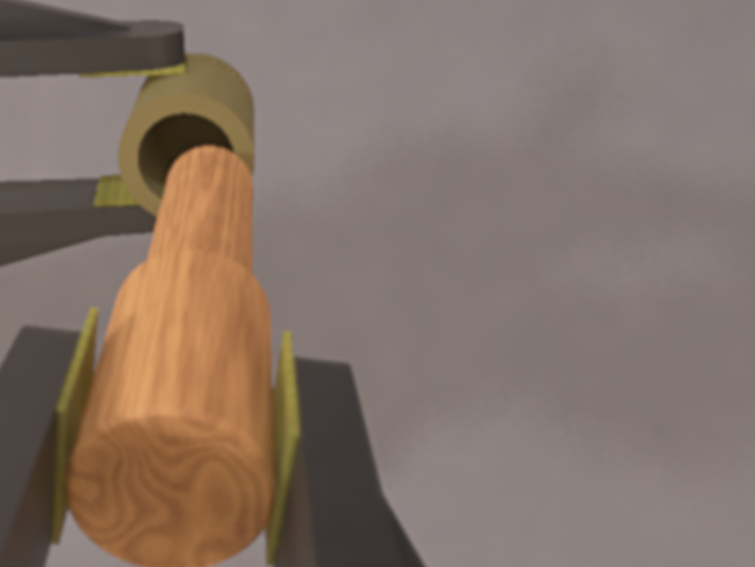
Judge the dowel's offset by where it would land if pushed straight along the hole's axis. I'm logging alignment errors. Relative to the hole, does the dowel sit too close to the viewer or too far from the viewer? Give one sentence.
It sits too far from the viewer.
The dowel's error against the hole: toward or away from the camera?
Away
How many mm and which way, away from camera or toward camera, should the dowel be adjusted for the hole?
2.3 mm toward the camera.
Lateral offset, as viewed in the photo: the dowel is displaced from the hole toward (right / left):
Right
